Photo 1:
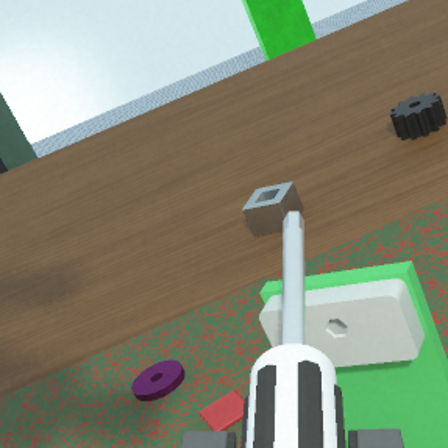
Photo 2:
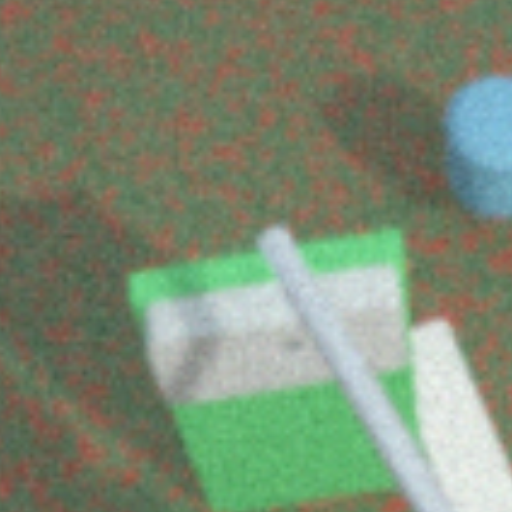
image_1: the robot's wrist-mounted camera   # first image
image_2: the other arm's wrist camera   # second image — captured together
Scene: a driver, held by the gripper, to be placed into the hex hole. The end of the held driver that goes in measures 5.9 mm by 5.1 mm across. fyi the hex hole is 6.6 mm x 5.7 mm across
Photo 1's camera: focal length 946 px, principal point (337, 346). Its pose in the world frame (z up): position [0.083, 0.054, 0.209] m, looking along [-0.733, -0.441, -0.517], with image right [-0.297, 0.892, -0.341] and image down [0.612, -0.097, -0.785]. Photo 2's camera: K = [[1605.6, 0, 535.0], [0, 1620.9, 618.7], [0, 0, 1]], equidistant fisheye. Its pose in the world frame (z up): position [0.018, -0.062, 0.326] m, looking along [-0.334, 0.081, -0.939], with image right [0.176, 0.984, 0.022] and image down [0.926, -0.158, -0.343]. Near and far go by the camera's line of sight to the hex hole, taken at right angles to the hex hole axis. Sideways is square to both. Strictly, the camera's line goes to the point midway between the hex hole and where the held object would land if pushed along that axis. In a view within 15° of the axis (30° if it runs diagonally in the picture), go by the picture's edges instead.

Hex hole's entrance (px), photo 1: (336, 328)
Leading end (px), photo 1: (293, 219)
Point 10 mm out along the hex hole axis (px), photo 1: (326, 347)
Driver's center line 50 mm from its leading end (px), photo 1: (293, 310)
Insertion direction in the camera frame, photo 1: [0.30, -0.61, 0.73]
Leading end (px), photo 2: (271, 237)
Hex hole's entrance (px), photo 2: (283, 348)
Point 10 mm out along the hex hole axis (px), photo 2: (289, 394)
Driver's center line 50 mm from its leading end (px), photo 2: (412, 474)
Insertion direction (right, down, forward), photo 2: [-0.18, -0.93, 0.33]
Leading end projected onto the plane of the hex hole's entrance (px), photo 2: (270, 227)
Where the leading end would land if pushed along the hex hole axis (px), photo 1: (296, 215)

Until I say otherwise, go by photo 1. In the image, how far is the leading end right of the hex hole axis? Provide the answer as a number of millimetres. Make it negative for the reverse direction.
-27

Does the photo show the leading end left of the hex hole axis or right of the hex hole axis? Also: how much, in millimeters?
Left, 27 mm

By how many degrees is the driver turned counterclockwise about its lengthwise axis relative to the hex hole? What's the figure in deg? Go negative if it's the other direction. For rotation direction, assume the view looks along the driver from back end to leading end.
-21

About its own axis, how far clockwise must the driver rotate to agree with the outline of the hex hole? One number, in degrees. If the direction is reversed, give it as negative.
-21

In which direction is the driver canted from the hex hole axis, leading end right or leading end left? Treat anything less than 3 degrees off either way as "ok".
Left

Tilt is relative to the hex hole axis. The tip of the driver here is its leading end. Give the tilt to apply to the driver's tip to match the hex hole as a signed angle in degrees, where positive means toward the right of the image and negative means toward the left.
+15°

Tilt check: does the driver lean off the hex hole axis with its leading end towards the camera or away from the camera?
Away

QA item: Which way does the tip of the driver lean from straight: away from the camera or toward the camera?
The tip leans 14° away from the camera.

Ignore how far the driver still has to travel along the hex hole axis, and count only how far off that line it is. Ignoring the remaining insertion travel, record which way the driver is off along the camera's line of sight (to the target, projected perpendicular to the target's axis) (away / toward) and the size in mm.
Toward, 30 mm

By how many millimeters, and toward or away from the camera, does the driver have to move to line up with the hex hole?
30 mm away from the camera.

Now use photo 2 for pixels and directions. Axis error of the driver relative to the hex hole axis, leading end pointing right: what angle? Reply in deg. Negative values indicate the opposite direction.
-20

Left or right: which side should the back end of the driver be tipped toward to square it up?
Left
